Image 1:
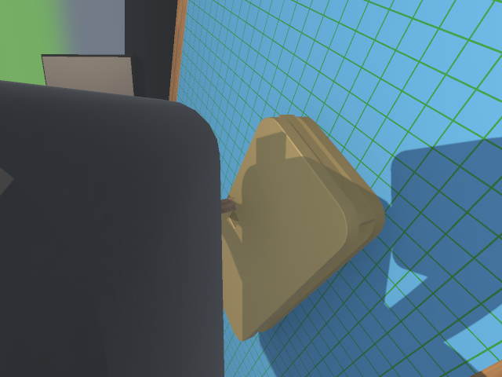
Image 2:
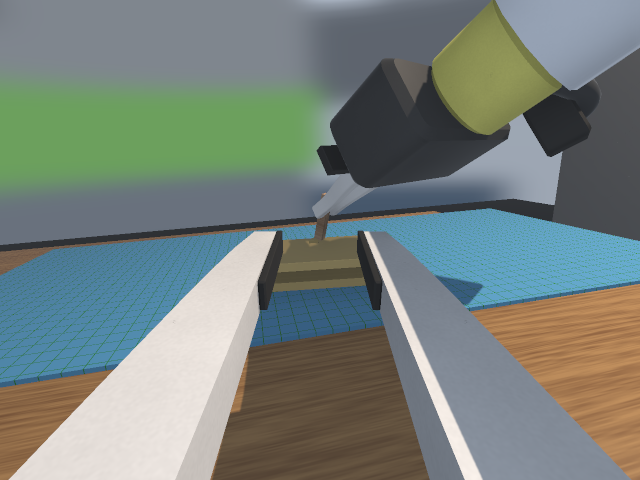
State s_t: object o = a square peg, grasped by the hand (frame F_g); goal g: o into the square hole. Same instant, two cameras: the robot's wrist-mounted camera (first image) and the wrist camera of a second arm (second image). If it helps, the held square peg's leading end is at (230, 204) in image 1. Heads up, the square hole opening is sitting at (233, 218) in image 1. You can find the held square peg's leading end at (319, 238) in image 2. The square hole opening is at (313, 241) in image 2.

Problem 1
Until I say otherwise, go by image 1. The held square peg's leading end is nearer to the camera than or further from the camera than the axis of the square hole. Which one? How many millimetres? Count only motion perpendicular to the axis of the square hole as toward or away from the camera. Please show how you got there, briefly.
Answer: Image 1: tip at (230, 204), square hole at (233, 218)
Image 2: tip at (319, 238), square hole at (313, 241)
Let g be the gap along the axis, d the offset away from image 1's camera, and s the offset downward in image 1
s ≈ -8.5 mm
In image 1 it looks 0.2 mm out along the axis: 0.89 g + 0.46 d + 0.01 s = 0.2
In image 2 it looks 5.9 mm across the axis (right is positive): -0.87 d - 0.5 s = 5.9
Solving: g = 1.3 mm, d = -1.9 mm
Answer: nearer, 1.9 mm

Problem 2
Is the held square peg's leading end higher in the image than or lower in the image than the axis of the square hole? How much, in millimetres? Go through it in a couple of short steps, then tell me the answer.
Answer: Tip at (230, 204), square hole at (233, 218)
Gap along the axis ≈ 1.3 mm
Pushed straight in, it lands at (232, 204)
Its miss has a component of 14.2 px toward the top of the picture
Scale that way ≈ 1.68 px/mm
Offset = 14.2 / 1.68 = 8.5 mm
Answer: higher, 8.5 mm

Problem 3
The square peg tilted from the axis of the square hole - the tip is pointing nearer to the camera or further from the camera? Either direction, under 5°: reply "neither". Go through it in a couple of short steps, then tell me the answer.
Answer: If it were straight, the square peg would be seen about 63° from end-on
It's seen about 48° from end-on
Its tail end leans 63 - 48 = 15° nearer to the camera, so its tip points further from the camera
Answer: further

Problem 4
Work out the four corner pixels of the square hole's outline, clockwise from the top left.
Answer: (232, 208), (238, 220), (234, 228), (228, 216)

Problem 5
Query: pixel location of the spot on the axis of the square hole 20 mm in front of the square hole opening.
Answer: (202, 225)

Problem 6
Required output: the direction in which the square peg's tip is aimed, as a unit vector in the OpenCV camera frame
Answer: [0.68, -0.13, 0.72]

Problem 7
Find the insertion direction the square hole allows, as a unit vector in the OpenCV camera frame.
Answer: [0.84, -0.14, 0.52]

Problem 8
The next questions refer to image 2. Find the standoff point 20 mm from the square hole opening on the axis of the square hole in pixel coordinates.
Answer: (312, 220)

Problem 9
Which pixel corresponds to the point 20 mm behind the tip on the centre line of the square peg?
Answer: (323, 218)

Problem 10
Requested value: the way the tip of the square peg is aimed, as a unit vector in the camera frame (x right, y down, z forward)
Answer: [-0.16, 0.90, 0.41]

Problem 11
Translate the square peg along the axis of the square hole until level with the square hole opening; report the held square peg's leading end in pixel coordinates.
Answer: (319, 239)
